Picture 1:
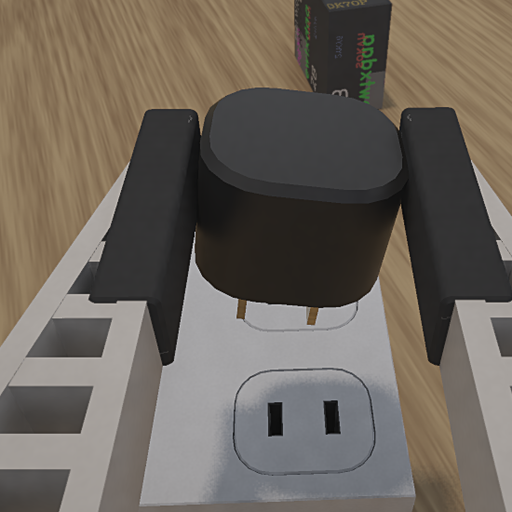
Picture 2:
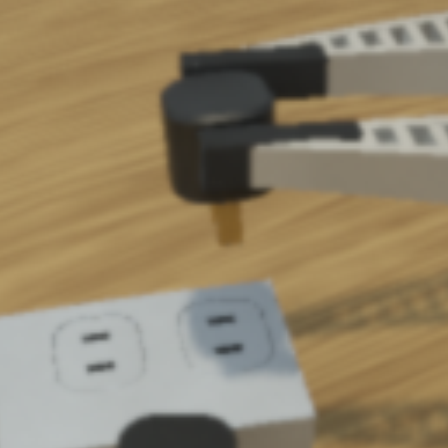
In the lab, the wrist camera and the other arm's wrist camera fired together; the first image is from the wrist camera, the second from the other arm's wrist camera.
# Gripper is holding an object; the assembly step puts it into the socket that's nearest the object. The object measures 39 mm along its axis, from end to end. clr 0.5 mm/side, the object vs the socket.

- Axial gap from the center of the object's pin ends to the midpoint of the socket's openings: 39.8 mm
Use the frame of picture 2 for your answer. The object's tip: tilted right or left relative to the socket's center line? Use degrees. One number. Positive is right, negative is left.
4
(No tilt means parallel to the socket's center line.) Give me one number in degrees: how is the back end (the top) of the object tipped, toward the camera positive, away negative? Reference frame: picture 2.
-8°
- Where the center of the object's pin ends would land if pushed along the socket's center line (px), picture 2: [228, 346]
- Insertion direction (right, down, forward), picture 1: [0.01, 0.75, 0.66]
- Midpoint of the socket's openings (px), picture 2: [224, 334]
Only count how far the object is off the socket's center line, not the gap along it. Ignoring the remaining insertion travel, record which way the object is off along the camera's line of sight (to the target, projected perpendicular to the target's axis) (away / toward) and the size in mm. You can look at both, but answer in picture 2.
Toward, 5.0 mm
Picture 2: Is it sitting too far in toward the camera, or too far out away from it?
Too far in toward the camera
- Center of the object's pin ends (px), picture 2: [227, 233]
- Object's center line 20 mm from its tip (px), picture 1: [289, 230]
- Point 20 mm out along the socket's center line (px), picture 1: [303, 368]
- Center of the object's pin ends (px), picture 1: [275, 309]
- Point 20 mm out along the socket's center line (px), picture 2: [224, 280]
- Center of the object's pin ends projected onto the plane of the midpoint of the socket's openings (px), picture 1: [280, 419]
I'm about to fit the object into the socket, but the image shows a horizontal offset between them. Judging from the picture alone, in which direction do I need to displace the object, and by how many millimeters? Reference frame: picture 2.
Left, 1.1 mm.
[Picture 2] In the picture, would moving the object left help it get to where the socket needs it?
Yes
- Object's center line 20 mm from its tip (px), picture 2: [221, 164]
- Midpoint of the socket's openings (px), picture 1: [303, 418]
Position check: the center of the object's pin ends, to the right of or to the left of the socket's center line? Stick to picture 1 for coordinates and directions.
Left
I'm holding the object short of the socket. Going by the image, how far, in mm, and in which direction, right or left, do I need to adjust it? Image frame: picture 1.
5.1 mm, right
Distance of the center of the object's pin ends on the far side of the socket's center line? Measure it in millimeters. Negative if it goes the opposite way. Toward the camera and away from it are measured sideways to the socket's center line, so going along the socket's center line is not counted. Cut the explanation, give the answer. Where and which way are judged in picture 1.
-0.3
